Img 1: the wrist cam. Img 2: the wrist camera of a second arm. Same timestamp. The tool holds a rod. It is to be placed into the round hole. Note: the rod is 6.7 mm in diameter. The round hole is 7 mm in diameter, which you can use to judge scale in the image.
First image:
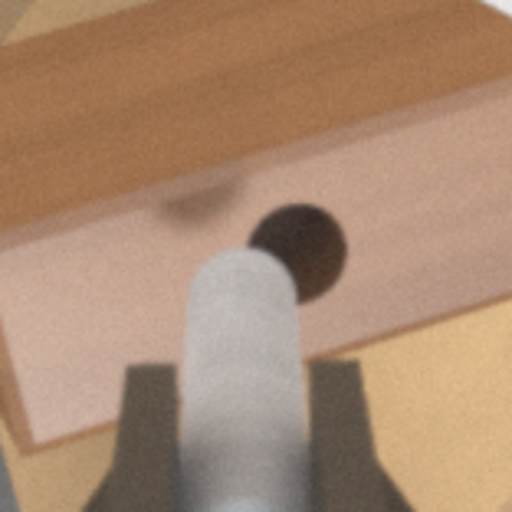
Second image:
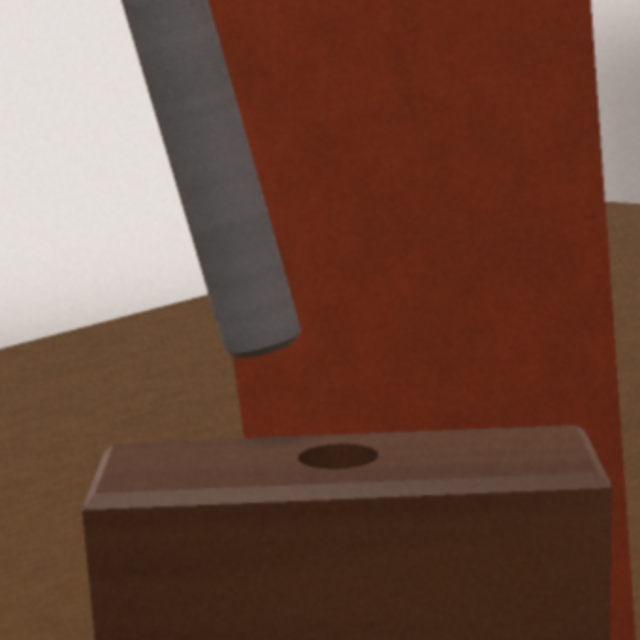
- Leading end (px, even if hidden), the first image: [241, 296]
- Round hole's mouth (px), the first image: [296, 254]
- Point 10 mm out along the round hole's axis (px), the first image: [336, 294]
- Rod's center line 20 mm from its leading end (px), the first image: [243, 394]
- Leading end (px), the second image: [265, 348]
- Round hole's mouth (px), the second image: [338, 456]
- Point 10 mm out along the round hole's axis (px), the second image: [333, 343]
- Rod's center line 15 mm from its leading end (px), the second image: [214, 175]
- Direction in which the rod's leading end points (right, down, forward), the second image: [0.24, 0.93, 0.29]
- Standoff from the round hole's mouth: 9.4 mm
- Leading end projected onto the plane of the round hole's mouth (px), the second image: [271, 453]
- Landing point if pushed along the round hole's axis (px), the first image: [208, 259]
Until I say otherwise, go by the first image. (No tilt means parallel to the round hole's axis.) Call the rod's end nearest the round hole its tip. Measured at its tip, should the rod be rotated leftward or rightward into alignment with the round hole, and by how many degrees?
Leftward, 13.2°
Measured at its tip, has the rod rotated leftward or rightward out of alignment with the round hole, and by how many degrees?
Rightward, 13.2°
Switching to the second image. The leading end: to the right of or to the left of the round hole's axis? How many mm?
Left, 5.8 mm
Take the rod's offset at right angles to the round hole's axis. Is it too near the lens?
No
